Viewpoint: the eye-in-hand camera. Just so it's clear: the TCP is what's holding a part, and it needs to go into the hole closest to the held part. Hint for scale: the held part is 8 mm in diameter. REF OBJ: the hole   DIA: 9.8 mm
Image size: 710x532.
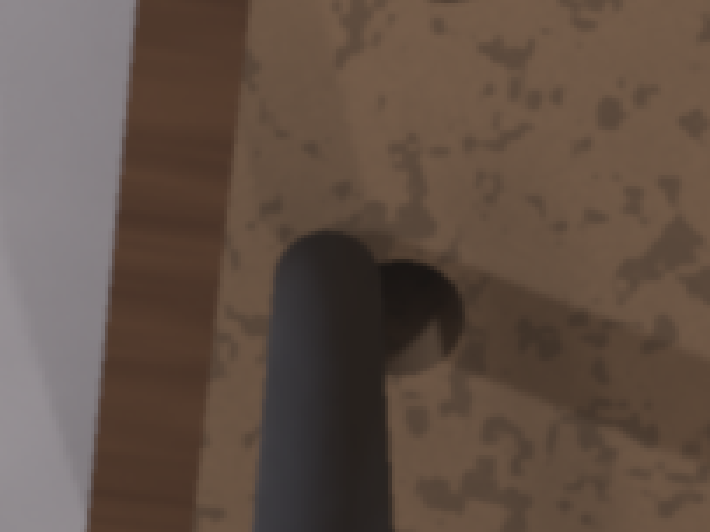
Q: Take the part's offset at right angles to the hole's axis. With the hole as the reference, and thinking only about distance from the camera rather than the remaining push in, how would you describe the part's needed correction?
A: Further from the camera

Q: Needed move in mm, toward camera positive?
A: -5 mm

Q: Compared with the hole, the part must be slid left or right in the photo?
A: Right
